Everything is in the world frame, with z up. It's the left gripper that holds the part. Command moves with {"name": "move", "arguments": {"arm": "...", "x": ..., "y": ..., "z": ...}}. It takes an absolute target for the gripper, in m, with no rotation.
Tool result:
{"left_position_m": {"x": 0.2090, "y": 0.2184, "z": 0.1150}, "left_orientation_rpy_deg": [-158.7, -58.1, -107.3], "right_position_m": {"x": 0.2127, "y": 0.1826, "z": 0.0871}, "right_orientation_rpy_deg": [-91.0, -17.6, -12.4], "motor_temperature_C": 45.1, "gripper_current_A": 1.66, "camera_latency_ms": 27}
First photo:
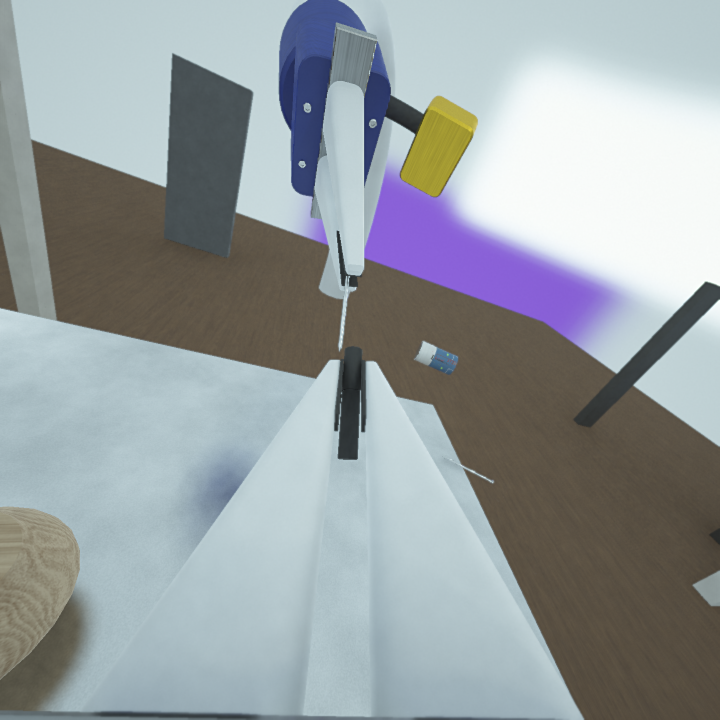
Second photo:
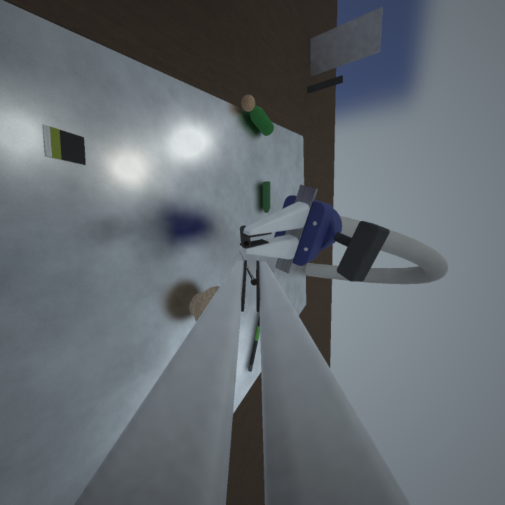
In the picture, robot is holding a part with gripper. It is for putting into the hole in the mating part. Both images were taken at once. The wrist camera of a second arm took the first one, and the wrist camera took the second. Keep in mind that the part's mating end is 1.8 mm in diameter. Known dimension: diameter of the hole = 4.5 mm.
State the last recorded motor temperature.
45.1 C
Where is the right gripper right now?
{"x": 0.2127, "y": 0.1826, "z": 0.0871}
